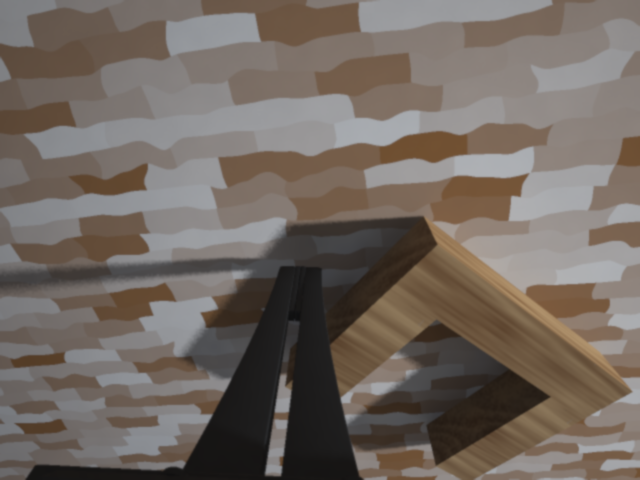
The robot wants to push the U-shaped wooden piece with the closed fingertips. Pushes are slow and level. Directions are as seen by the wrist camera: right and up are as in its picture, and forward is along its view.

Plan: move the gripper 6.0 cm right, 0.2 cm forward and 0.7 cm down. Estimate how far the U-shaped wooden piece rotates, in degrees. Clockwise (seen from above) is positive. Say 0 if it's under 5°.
15

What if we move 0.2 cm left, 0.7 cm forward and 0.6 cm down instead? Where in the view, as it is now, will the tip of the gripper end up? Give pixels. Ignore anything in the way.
(297, 282)

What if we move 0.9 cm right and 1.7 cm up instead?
(323, 230)
